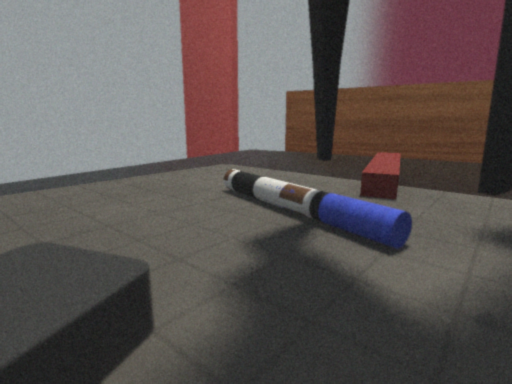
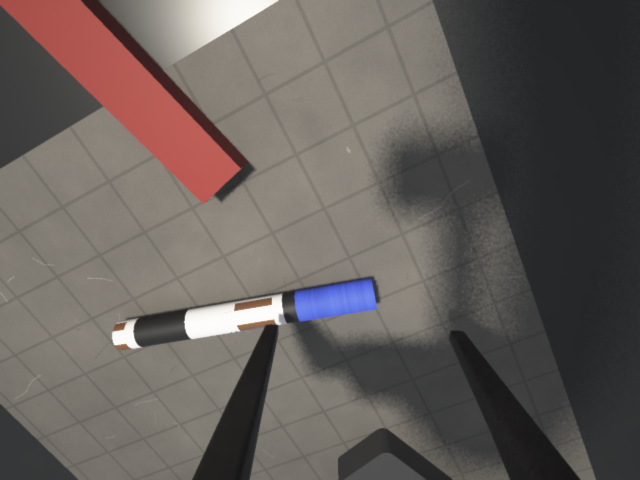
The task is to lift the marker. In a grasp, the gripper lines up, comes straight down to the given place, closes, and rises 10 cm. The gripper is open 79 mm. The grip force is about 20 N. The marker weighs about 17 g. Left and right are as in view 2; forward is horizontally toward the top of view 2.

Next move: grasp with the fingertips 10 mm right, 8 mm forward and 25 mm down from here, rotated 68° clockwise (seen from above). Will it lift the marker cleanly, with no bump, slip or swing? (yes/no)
no
